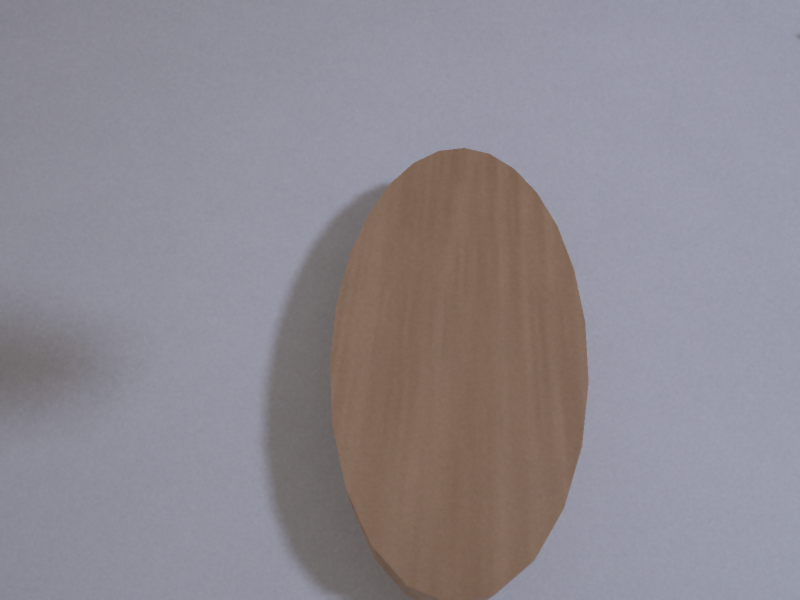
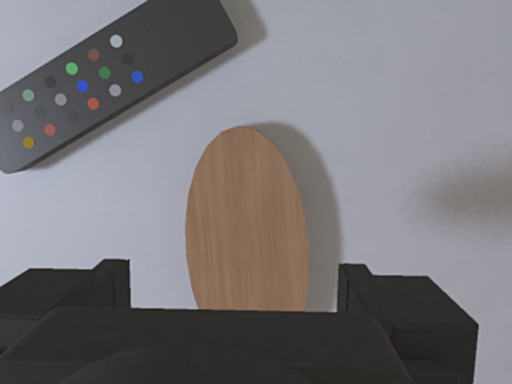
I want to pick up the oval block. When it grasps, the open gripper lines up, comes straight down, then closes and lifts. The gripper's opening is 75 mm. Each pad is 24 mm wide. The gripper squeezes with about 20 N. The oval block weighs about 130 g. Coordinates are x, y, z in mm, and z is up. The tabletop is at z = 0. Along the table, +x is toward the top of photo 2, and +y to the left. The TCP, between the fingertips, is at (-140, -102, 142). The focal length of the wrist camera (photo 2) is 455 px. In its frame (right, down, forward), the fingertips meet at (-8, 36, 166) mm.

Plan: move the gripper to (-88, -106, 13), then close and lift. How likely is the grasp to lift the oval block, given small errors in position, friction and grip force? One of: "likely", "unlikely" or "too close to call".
too close to call

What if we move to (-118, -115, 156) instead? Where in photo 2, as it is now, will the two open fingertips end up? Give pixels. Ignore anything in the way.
(156, 240) and (385, 245)

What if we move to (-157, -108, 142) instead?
(148, 334) and (351, 339)

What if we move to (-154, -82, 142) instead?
(78, 326) and (281, 331)
